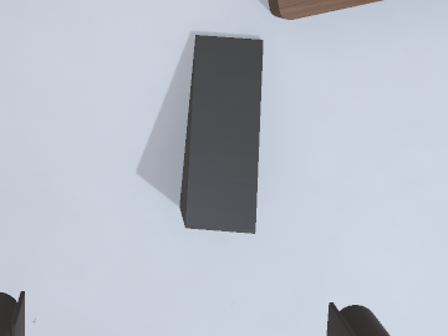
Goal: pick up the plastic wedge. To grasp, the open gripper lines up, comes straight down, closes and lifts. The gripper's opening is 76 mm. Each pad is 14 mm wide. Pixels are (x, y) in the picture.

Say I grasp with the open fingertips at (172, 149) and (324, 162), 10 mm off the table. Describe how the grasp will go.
It's held firmly, and lifts cleanly.
